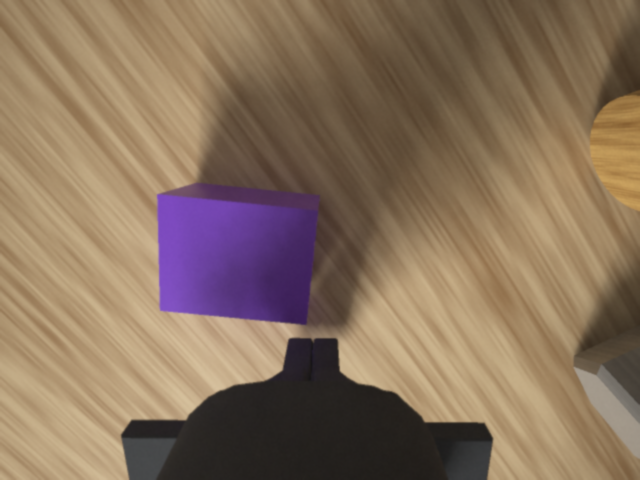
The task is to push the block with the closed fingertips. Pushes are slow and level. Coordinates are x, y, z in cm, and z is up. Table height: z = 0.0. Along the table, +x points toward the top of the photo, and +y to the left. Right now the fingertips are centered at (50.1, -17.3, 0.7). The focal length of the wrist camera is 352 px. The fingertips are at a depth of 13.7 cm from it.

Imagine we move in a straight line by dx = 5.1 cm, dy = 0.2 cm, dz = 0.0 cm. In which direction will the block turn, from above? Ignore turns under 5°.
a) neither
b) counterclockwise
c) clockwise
b

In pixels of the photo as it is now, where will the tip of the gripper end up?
(306, 224)

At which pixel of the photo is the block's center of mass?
(246, 248)

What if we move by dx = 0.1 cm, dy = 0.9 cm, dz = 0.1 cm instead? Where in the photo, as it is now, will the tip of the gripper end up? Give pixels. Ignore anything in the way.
(290, 353)

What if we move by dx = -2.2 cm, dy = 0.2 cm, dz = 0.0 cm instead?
(308, 401)

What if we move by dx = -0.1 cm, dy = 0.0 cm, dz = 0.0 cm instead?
(313, 355)
